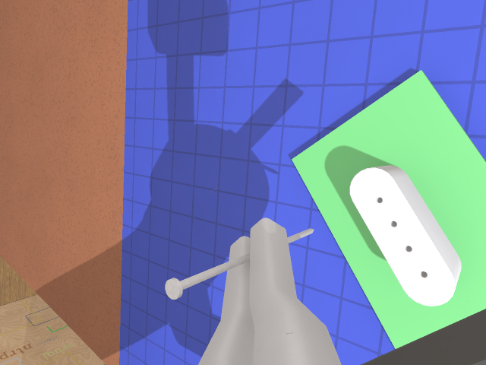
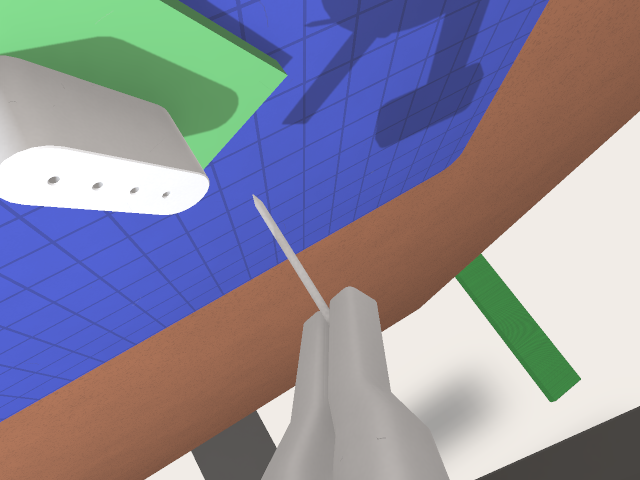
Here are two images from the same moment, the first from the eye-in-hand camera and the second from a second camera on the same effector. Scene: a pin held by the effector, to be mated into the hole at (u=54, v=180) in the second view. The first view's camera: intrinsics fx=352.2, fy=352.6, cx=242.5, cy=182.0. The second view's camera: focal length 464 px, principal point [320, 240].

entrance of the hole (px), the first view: [423, 274]
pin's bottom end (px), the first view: [313, 229]
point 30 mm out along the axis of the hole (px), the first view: [407, 302]
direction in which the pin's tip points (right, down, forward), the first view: [0.57, -0.06, 0.82]
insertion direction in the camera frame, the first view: [0.58, -0.07, 0.81]
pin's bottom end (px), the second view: [253, 194]
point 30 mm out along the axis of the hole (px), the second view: [107, 292]
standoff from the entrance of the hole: 19 mm
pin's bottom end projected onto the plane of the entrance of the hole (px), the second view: [218, 140]
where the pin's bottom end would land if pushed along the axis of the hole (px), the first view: [332, 221]

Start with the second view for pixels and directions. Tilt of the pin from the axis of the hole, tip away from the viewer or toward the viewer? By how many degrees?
toward, 1°

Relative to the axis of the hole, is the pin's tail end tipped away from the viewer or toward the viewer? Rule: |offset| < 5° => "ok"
ok

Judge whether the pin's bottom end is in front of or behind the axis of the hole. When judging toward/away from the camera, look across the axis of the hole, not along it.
behind

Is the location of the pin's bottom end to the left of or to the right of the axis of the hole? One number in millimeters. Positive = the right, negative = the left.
38

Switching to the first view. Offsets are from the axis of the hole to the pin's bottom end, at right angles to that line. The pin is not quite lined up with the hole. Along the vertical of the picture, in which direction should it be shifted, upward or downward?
Downward

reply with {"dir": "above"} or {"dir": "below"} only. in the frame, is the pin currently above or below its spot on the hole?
{"dir": "above"}
